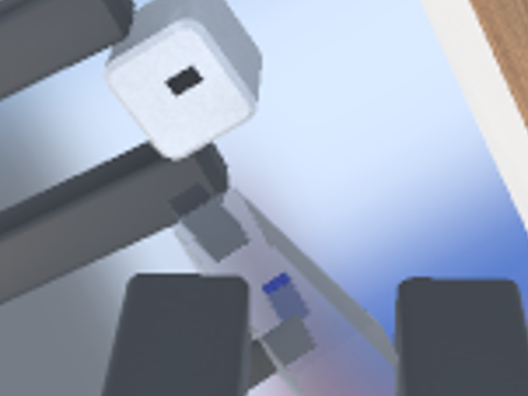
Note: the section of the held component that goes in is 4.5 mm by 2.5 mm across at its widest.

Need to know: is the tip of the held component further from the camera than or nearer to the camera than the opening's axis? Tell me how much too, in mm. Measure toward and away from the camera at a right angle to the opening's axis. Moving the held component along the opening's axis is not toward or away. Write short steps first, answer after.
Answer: Leading end at [187, 199], opening at [184, 81]
Gap along the axis ≈ 25.0 mm
Pushed straight in, it lands at [205, 105]
Its miss has a component of 19.2 px further from the camera
Scale that way ≈ 6.64 px/mm
Offset = 19.2 / 6.64 = 2.9 mm
So: further, 2.9 mm
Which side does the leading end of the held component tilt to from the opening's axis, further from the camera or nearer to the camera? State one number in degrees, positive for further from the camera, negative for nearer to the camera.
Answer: 18
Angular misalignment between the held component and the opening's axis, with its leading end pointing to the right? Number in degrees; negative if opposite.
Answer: -18
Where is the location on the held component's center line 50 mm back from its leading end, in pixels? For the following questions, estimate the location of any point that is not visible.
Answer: [340, 366]
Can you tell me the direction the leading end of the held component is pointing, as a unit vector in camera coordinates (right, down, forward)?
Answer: [-0.35, -0.33, 0.88]
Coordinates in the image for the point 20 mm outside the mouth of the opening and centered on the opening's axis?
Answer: [168, 153]
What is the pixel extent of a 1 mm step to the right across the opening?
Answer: 7.5
